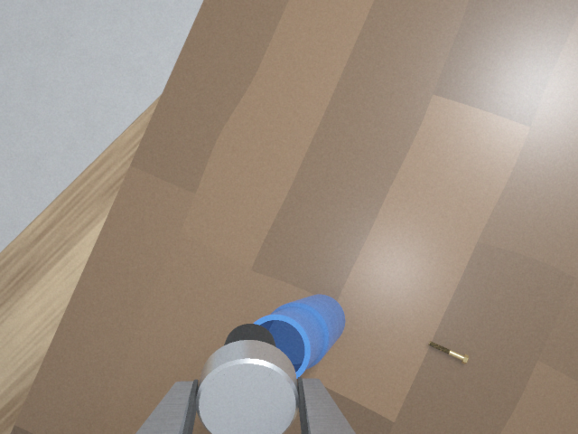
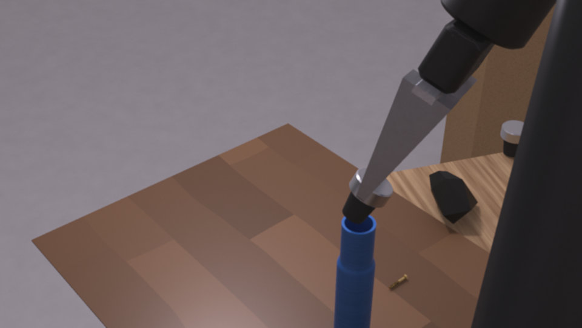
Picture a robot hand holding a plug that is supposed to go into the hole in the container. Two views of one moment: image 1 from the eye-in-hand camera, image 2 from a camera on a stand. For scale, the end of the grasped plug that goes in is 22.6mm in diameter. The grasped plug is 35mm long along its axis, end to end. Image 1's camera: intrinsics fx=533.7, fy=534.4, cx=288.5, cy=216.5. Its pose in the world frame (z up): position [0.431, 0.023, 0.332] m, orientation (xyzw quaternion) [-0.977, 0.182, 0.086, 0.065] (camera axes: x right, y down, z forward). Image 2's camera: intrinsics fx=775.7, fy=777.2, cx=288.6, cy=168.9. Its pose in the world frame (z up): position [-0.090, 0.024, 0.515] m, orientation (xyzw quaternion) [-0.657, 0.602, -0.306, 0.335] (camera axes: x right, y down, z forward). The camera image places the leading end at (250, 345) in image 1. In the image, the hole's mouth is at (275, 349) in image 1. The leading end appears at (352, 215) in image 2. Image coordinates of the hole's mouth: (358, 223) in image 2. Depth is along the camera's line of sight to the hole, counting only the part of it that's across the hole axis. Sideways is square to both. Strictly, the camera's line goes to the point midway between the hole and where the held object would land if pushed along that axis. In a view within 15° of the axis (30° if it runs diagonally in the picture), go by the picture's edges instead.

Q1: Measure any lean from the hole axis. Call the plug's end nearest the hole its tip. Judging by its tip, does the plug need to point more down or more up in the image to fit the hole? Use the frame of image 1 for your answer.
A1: down

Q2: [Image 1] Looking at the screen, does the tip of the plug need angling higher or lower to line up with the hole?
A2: Lower

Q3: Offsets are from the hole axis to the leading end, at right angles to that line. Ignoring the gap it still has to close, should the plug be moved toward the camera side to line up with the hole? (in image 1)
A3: Yes

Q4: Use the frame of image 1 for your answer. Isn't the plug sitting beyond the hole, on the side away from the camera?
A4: Yes
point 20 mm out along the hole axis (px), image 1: (263, 358)
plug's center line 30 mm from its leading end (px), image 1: (248, 395)
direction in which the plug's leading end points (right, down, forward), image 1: [-0.05, -0.29, 0.96]
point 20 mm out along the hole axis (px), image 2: (360, 202)
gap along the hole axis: 11.9 mm
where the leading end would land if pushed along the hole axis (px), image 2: (351, 227)
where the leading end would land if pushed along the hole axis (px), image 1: (258, 341)

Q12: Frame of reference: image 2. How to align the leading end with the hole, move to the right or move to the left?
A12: right

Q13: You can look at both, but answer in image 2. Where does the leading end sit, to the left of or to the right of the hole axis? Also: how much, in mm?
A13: left, 5.1 mm
